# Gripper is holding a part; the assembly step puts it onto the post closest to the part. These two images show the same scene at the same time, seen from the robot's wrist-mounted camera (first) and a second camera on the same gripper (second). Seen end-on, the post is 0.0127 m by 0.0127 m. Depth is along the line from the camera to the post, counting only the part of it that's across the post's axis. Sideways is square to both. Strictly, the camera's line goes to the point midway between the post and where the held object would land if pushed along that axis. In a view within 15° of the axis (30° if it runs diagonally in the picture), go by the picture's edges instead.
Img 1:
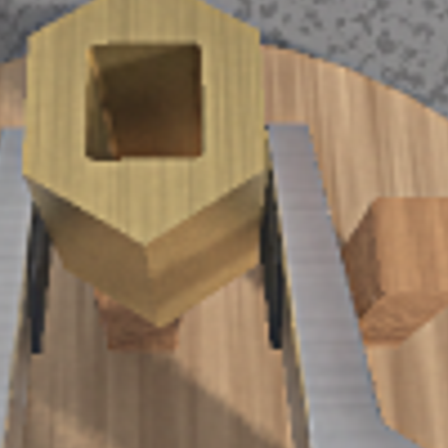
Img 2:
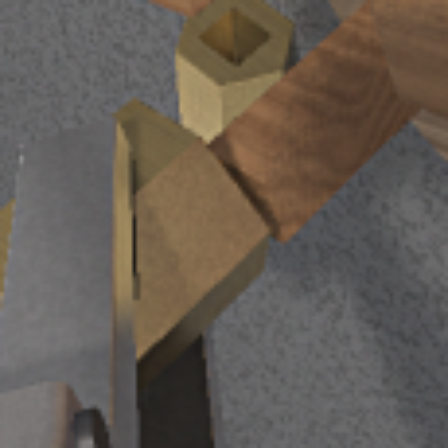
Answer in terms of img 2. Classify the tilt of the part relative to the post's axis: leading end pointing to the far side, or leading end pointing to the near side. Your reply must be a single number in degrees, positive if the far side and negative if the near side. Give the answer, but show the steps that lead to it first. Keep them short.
If it were straight, the part would be seen about 70° from end-on
It's seen about 73° from end-on
Its rear end leans 73 - 70 = 3° to the far side, so its leading end points to the near side
So: -3
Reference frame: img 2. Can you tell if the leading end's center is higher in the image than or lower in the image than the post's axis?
higher
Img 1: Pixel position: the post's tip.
[138, 248]
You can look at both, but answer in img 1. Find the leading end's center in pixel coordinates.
[160, 210]
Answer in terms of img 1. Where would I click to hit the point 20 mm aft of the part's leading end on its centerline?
[154, 170]
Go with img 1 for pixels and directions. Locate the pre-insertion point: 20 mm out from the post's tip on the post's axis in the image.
[136, 218]
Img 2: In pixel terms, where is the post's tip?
[242, 196]
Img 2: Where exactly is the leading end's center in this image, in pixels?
[199, 183]
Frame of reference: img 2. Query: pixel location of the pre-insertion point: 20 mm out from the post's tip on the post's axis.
[140, 292]
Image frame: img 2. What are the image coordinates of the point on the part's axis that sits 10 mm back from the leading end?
[148, 229]
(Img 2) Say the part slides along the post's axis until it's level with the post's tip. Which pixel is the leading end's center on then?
[215, 169]
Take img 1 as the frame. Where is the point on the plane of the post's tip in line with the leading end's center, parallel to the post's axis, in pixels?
[159, 214]
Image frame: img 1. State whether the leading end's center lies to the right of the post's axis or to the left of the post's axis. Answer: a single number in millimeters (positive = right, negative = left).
3.0
